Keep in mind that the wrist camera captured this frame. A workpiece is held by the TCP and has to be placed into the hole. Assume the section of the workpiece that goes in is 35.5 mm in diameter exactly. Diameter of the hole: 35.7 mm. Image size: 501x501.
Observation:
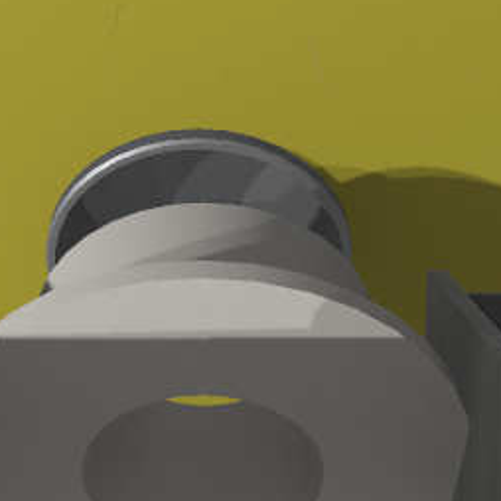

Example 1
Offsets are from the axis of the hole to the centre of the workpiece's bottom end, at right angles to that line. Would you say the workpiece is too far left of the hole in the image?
No

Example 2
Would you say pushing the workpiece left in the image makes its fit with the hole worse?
No

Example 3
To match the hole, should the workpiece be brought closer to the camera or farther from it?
Farther

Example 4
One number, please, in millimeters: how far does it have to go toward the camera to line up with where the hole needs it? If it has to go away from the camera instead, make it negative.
-6.1 mm
